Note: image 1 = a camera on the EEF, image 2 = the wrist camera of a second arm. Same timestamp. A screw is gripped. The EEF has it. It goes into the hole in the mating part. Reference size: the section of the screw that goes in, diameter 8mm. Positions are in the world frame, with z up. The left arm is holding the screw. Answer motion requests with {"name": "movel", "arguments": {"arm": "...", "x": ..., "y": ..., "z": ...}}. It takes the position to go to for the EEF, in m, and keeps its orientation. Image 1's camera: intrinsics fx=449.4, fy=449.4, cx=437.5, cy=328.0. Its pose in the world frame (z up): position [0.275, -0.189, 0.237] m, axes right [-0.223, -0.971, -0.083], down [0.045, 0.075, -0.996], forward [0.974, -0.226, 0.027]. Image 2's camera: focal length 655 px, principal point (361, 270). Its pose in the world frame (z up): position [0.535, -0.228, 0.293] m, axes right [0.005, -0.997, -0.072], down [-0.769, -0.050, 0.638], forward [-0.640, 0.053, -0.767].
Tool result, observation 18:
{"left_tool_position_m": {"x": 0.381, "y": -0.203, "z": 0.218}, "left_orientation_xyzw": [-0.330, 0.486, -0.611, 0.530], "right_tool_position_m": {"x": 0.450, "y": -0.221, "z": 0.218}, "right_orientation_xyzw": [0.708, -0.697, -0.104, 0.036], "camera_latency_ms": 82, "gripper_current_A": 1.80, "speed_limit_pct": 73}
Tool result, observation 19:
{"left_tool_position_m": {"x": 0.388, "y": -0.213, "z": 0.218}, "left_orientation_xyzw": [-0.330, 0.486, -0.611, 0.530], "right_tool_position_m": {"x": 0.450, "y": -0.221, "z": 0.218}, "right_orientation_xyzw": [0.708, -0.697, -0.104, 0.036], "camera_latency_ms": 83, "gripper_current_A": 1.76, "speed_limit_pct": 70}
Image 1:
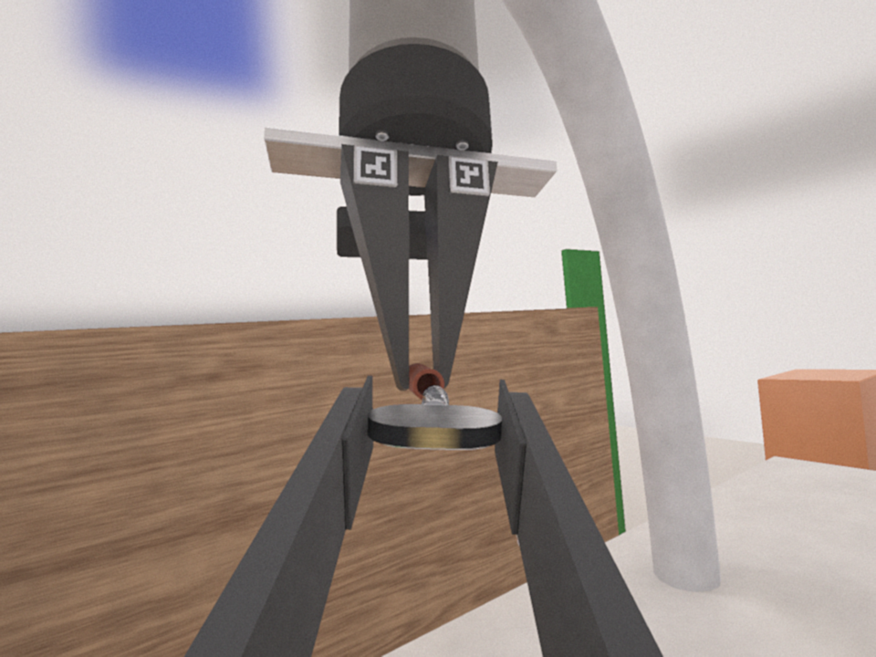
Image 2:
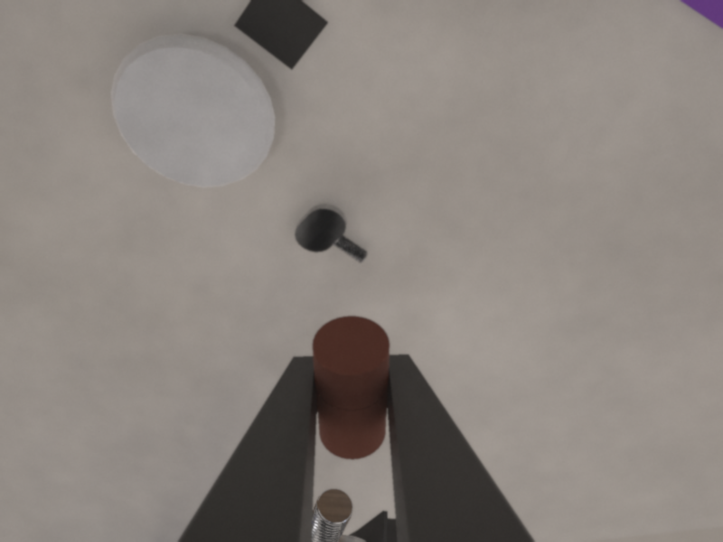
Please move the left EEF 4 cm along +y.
{"name": "movel", "arguments": {"arm": "left", "x": 0.388, "y": -0.173, "z": 0.218}}

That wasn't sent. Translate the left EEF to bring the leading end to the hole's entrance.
{"name": "movel", "arguments": {"arm": "left", "x": 0.416, "y": -0.217, "z": 0.220}}
